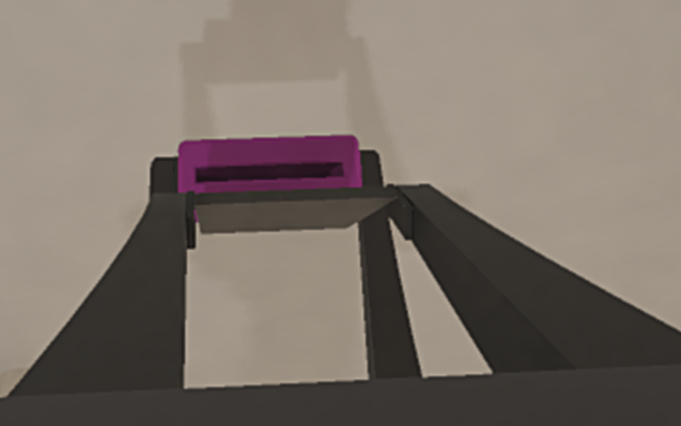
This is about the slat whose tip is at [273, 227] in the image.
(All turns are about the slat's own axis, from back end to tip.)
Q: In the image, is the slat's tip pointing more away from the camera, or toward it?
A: away
